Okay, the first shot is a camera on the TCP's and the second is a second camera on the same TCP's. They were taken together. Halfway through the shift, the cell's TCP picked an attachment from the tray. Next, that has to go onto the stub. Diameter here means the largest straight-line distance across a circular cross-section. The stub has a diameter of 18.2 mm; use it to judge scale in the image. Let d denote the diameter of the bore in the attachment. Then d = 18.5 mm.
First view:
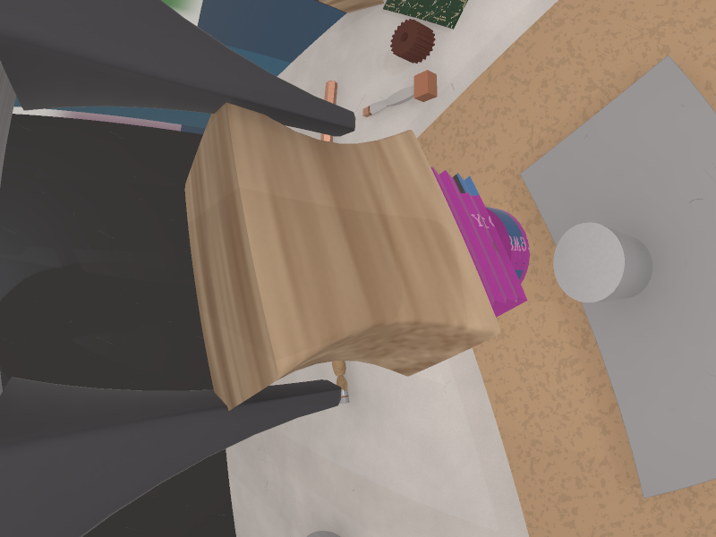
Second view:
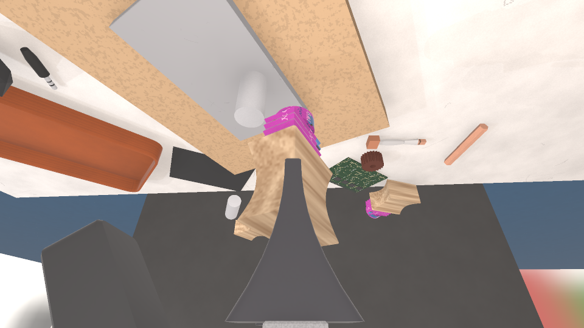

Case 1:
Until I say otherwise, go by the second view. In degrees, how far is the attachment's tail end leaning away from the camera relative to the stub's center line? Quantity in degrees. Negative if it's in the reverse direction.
-2
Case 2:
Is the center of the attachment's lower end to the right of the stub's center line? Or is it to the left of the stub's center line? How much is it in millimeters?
Right, 27.3 mm
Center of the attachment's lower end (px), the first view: (490, 254)
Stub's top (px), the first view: (587, 262)
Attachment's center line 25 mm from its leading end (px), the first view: (425, 253)
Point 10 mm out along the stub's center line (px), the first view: (571, 260)
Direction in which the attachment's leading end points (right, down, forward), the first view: [0.80, -0.01, 0.60]
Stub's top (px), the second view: (249, 117)
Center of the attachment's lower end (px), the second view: (294, 120)
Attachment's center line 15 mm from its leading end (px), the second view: (293, 139)
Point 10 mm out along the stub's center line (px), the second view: (247, 130)
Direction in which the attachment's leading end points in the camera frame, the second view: [0.01, -0.83, 0.56]
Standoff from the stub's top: 0.9 mm
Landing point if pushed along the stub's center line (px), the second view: (294, 119)
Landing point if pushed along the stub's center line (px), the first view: (492, 254)
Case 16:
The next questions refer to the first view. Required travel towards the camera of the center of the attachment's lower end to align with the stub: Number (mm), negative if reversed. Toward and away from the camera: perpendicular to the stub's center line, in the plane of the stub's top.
27.3
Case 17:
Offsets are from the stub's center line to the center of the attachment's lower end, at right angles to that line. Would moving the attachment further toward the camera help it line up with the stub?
Yes
